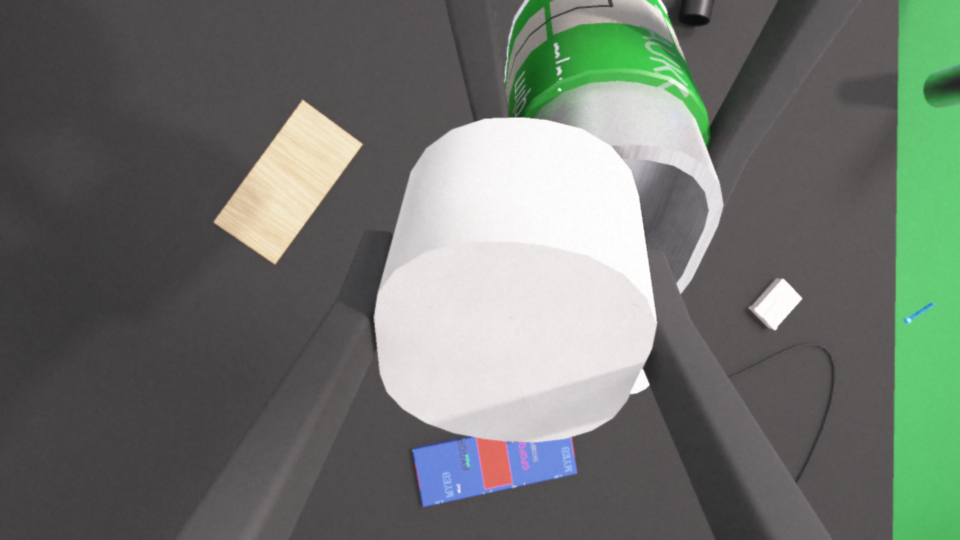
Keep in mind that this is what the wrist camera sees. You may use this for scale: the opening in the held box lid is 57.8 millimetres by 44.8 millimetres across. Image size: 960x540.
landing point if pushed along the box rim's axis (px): [515, 231]
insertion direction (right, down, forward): [0.03, -0.73, 0.68]

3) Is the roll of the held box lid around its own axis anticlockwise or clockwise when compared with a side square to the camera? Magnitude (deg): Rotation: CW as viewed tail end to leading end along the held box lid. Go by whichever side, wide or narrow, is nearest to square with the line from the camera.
3° clockwise
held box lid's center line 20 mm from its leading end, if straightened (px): [516, 307]

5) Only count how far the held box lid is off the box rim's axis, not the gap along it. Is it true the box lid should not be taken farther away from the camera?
No

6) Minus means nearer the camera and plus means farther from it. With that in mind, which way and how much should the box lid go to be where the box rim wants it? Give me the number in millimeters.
+7.9 mm

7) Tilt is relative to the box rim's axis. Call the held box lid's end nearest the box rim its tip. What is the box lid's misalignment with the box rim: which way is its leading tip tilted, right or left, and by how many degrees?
Right, 3 degrees
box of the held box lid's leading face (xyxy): [406, 117, 637, 323]
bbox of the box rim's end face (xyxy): [514, 145, 721, 322]
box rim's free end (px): [611, 247]

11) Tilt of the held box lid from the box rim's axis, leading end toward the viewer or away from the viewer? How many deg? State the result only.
1° away
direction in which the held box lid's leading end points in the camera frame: [0.09, -0.73, 0.68]
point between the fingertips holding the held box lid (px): [512, 261]
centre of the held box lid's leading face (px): [516, 237]
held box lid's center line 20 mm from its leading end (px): [511, 307]
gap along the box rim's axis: 2.1 mm
